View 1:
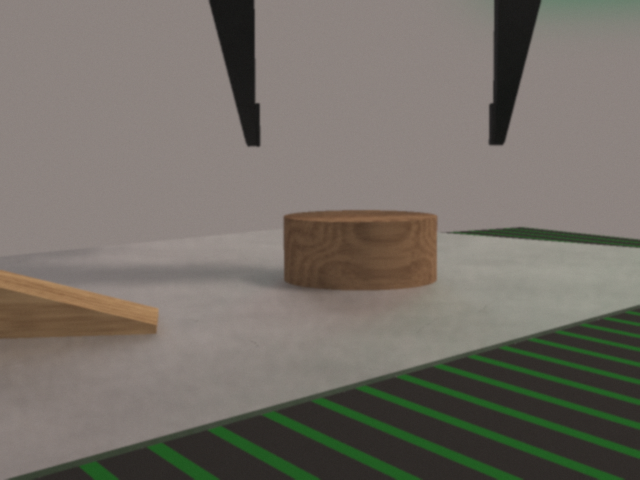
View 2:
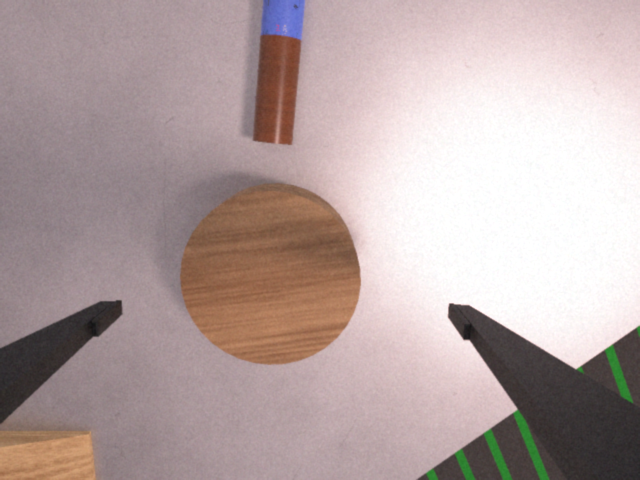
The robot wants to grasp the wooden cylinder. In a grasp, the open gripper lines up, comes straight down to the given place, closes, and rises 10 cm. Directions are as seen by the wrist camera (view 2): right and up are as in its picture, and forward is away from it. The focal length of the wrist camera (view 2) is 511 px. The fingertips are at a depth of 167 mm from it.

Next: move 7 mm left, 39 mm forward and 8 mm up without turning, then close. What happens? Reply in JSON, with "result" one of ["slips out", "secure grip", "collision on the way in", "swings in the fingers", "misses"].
{"result": "secure grip"}

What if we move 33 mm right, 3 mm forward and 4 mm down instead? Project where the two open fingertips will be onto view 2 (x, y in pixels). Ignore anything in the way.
(226, 318) and (545, 321)

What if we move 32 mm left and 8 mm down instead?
(23, 331) and (348, 334)

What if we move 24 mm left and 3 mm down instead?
(49, 314) and (374, 317)

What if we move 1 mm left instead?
(119, 306) and (444, 310)

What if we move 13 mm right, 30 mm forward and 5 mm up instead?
(186, 283) and (461, 286)

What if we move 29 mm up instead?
(122, 218) and (447, 222)

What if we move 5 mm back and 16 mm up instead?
(116, 259) and (451, 262)
